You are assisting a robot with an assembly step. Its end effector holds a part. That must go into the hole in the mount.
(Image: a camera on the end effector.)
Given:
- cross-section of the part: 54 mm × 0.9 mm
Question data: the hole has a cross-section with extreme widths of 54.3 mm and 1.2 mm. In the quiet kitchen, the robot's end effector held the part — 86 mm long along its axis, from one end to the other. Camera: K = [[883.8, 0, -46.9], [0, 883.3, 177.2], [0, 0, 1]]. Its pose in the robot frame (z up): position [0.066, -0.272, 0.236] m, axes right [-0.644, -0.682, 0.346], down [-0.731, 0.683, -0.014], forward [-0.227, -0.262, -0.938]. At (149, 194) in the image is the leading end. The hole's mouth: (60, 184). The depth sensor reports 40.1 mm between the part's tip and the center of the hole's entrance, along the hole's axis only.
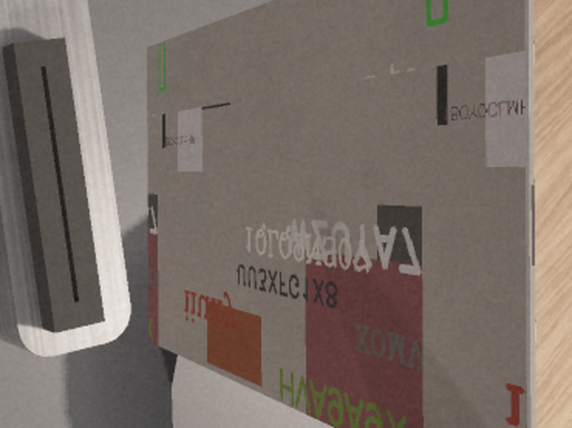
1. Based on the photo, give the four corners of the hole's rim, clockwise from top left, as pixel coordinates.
(41, 71), (46, 70), (78, 296), (73, 297)
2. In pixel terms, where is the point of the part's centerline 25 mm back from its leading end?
(212, 197)
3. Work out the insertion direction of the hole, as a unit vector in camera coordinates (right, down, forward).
[-0.35, 0.01, 0.94]
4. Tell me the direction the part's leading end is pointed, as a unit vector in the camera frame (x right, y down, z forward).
[-0.17, 0.00, 0.98]
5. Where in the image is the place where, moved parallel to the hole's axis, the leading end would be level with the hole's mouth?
(51, 193)
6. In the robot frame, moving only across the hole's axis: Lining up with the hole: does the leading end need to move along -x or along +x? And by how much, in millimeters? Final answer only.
0 mm
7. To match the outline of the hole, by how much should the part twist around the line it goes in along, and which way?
Anticlockwise, 8°.
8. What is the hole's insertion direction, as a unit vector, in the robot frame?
[0.00, 0.00, -1.00]
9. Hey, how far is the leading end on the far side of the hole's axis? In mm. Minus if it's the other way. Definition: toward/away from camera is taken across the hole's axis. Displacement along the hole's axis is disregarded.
-2
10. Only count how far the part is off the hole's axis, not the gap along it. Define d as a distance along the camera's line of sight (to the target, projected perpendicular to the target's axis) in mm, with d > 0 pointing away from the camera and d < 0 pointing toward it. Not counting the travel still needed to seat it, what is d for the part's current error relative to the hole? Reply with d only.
-2
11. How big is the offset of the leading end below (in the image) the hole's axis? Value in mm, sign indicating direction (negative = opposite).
2
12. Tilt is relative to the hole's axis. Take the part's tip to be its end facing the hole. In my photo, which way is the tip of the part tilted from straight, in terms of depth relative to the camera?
Away from the camera
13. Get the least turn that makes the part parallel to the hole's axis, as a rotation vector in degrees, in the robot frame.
[8, -6, 0]
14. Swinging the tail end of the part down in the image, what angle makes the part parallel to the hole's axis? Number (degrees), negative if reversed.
-1
